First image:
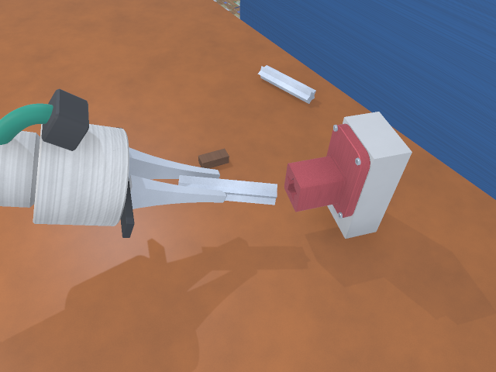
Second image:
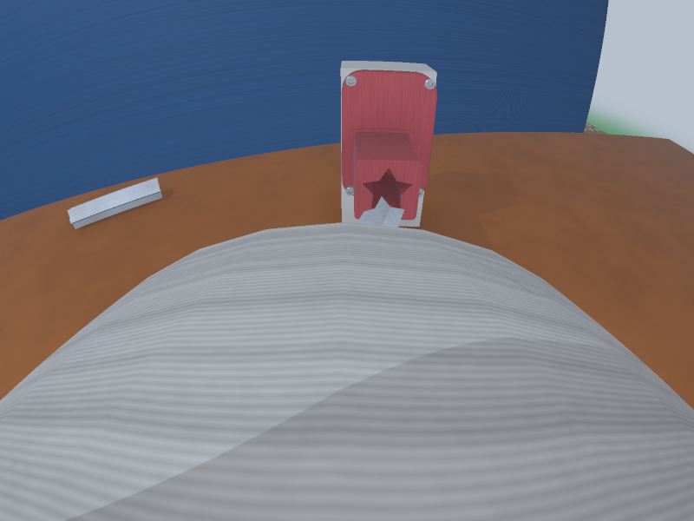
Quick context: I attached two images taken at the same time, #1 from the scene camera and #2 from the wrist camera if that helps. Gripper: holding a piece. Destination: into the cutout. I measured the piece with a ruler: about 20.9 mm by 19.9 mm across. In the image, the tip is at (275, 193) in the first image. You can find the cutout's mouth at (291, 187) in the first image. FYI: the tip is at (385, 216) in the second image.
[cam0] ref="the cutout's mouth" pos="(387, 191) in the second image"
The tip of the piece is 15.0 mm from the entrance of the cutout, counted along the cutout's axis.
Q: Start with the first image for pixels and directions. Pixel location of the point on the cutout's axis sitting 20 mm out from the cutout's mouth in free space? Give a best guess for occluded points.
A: (272, 191)
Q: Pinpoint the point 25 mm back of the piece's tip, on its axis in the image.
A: (249, 191)
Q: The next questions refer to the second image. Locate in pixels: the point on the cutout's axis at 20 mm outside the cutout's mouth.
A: (390, 210)
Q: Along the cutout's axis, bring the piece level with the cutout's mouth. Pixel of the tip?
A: (382, 201)
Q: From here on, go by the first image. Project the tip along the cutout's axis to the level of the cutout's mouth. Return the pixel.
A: (290, 190)
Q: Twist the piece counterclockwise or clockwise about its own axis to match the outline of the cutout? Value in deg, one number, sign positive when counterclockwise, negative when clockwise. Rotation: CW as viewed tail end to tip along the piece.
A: -13
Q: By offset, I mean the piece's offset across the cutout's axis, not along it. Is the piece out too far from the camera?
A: Yes
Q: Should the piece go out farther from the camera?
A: No
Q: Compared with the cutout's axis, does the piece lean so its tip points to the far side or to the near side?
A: Near side
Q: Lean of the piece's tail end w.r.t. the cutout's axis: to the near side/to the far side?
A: Far side
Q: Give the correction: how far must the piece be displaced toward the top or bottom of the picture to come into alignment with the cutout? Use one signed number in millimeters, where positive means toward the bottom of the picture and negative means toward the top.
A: -2.5 mm
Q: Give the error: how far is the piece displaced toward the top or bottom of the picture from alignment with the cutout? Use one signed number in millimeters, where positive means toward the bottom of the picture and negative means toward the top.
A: +2.5 mm
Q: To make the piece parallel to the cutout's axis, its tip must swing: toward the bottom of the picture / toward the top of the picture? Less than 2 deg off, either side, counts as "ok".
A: Up
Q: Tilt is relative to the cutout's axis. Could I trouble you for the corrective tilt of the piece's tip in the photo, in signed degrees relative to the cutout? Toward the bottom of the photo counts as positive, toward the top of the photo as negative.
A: -16°
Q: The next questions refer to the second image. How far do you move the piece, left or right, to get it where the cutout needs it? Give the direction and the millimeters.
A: 3.3 mm right
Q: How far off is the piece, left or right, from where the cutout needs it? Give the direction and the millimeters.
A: 3.3 mm left
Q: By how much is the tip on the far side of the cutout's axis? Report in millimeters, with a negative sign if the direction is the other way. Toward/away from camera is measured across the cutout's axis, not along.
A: 5.8
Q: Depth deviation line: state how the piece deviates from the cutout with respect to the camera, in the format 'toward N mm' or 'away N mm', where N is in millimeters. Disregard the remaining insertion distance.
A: away 5.8 mm
